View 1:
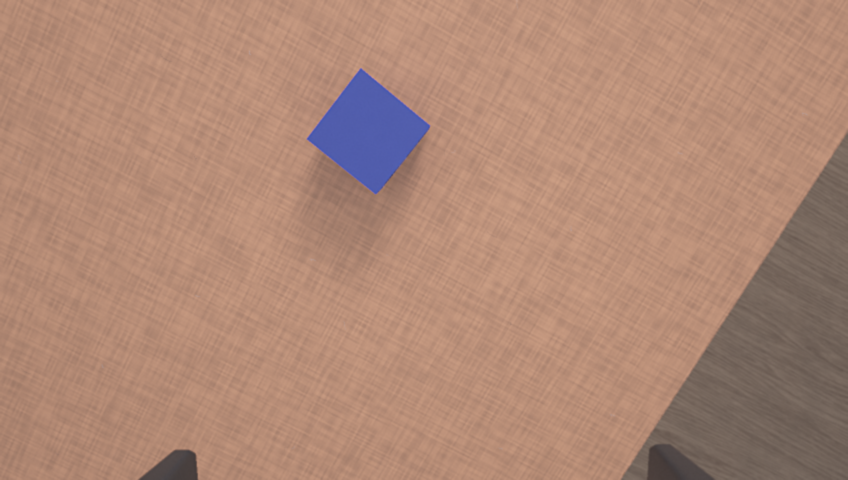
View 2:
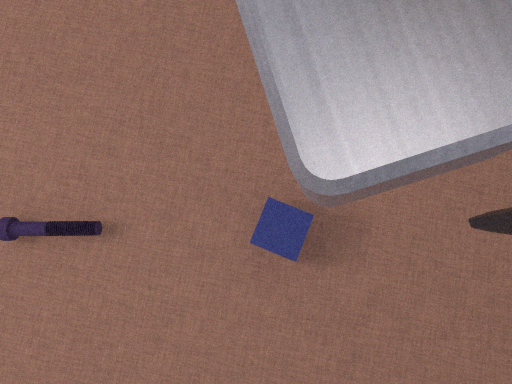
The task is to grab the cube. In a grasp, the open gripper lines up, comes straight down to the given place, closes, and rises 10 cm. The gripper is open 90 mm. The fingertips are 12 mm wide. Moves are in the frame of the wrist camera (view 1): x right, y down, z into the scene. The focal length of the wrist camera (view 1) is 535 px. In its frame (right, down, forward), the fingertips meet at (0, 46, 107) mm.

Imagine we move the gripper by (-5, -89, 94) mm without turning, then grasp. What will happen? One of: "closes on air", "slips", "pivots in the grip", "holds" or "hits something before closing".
closes on air
